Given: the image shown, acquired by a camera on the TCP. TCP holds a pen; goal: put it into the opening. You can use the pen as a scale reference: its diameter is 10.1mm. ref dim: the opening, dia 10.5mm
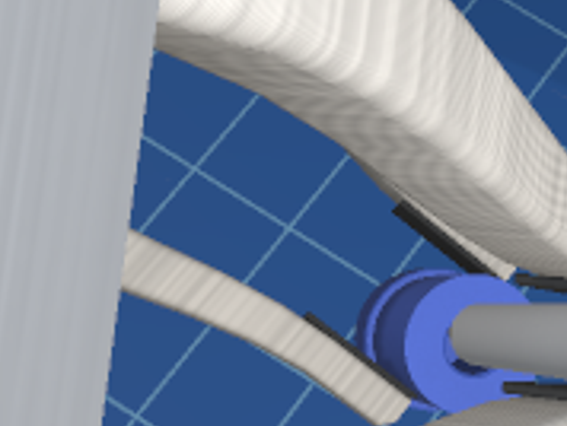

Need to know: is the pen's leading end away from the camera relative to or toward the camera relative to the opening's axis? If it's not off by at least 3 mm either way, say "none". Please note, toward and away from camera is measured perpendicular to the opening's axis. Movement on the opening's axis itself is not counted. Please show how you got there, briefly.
Leading end at (449, 332), opening at (475, 345)
Gap along the axis ≈ 2.1 mm
Pushed straight in, it lands at (446, 331)
Its miss has a component of 30.4 px toward the camera
Scale that way ≈ 5.52 px/mm
Offset = 30.4 / 5.52 = 5.5 mm
Final answer: Toward
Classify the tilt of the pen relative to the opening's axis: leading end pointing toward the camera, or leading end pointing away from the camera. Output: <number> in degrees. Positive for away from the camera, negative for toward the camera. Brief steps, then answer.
If it were straight, the pen would be seen about 15° from end-on
It's seen about 14° from end-on
Its tail end leans 15 - 14 = 1° toward the camera, so its leading end points away from the camera
Final answer: 1
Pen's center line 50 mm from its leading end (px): (538, 339)
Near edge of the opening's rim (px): (446, 341)
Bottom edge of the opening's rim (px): (470, 374)
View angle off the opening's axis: 16°
